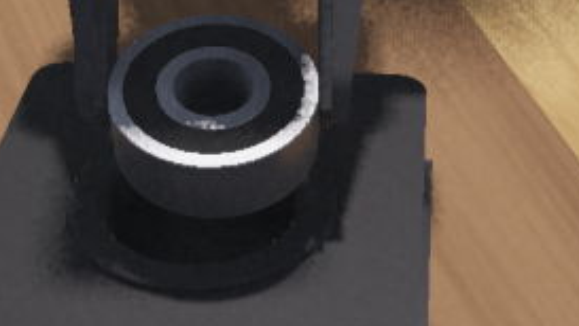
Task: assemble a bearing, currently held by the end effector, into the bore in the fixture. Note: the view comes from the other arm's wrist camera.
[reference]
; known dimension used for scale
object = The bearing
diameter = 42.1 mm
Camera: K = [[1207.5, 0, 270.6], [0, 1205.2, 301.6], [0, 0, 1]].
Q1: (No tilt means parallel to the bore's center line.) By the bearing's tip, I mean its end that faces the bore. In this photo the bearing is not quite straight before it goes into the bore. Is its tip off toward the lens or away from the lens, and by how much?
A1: Away from the lens, 13°

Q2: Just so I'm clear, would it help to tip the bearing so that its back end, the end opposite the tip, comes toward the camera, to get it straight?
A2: No

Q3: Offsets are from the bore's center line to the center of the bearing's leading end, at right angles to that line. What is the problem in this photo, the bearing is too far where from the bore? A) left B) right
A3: B

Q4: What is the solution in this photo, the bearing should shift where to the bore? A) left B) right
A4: A

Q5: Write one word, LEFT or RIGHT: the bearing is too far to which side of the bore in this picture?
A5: RIGHT
